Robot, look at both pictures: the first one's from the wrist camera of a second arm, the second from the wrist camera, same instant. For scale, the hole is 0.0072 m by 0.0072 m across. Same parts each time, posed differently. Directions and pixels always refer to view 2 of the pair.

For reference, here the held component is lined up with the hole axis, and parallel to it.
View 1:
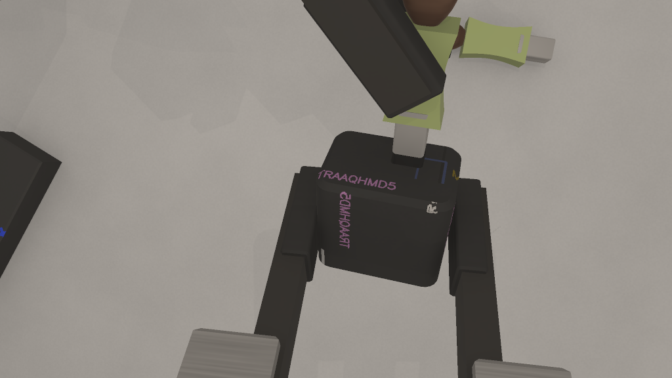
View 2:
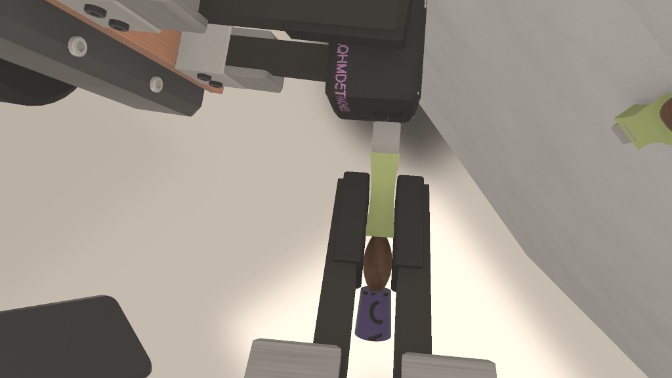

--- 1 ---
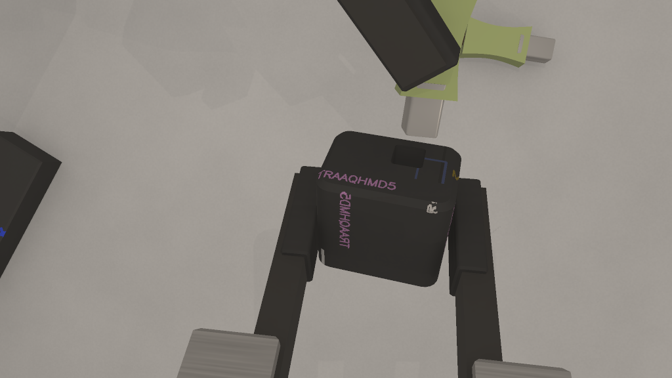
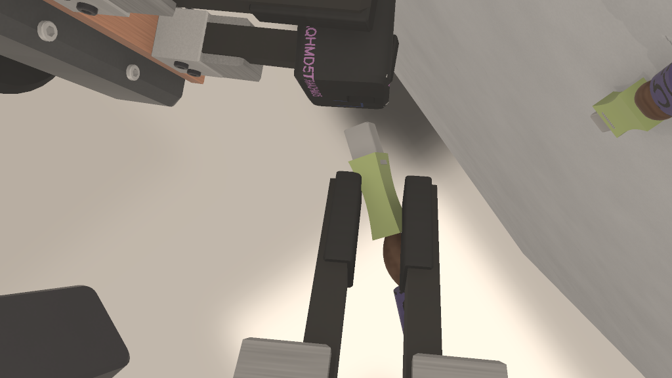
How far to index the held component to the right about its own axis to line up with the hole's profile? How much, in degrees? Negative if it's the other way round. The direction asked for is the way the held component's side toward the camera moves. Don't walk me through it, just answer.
17
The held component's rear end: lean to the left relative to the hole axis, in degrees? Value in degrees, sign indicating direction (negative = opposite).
-21
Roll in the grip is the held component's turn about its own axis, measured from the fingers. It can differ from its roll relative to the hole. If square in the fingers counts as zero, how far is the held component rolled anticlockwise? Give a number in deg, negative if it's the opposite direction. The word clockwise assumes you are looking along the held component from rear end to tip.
17
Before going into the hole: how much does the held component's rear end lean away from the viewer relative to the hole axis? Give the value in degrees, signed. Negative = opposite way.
-1
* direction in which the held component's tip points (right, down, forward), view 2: [-0.29, -0.95, 0.06]
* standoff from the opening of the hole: 6.8 mm

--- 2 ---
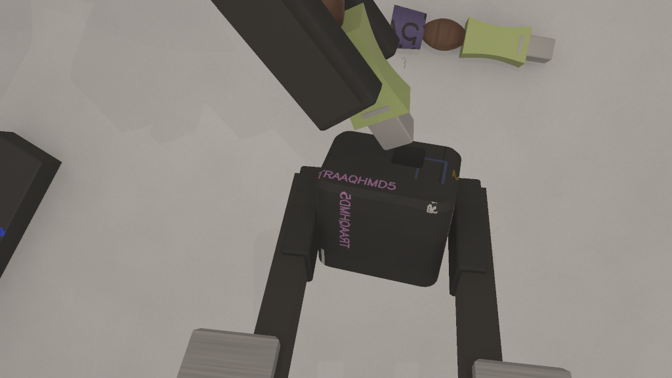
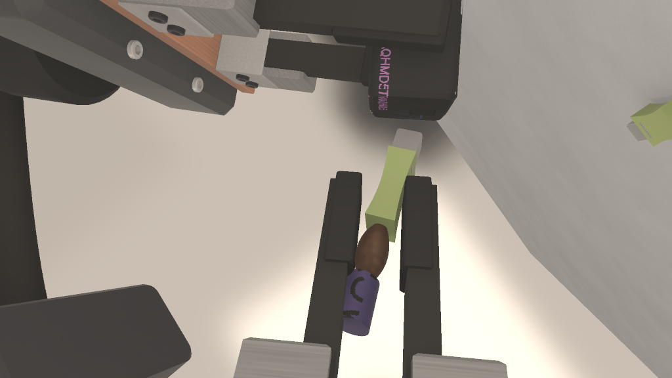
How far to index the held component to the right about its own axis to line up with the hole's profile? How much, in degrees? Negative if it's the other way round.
6
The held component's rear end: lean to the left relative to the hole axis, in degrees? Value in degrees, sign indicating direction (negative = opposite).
11
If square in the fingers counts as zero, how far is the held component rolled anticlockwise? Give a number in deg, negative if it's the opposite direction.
3
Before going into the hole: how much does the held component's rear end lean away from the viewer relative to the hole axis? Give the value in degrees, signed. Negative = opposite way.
-28
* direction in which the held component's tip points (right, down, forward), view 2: [0.32, -0.82, 0.47]
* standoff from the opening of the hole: 7.6 mm
